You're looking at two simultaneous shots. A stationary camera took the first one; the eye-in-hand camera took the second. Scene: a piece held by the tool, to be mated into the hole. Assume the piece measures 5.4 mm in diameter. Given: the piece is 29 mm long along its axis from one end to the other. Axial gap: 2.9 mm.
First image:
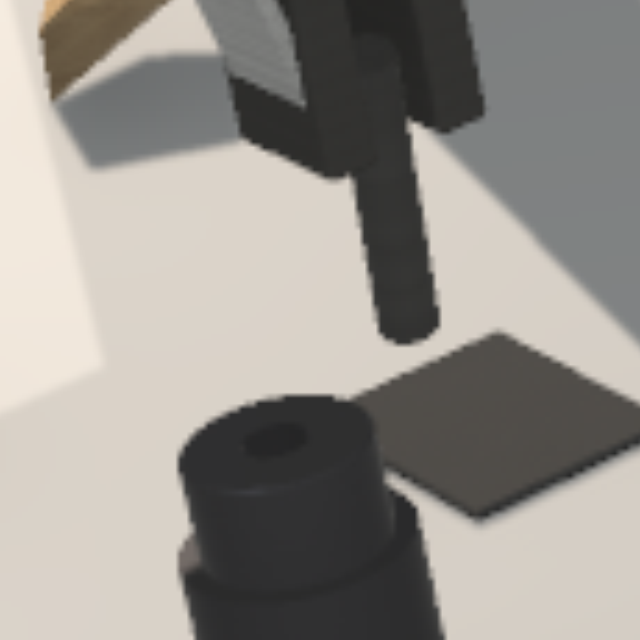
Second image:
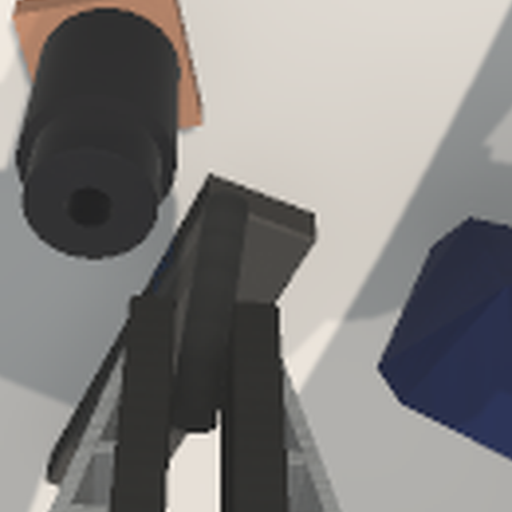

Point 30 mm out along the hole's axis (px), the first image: (200, 115)
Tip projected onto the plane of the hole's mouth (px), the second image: (226, 192)
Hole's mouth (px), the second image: (89, 207)
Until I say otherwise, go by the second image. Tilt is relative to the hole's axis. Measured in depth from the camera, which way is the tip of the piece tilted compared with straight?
Toward the camera
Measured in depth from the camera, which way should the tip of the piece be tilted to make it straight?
Away from the camera
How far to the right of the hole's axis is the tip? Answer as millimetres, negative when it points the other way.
16.6
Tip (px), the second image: (226, 206)
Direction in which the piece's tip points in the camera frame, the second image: [0.20, -0.76, 0.61]
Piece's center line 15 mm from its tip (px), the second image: (210, 309)
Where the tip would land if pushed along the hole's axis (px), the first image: (415, 353)
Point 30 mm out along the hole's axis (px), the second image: (64, 377)
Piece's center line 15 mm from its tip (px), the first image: (386, 190)
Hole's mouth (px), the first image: (275, 440)
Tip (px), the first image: (409, 323)
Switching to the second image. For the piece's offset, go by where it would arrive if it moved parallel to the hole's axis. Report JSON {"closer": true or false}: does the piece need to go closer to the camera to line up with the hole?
{"closer": false}
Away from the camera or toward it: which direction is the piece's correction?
Away from the camera.
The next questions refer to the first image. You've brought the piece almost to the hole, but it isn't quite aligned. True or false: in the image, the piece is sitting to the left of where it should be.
False
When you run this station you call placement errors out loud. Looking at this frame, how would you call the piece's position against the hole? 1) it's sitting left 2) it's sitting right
2
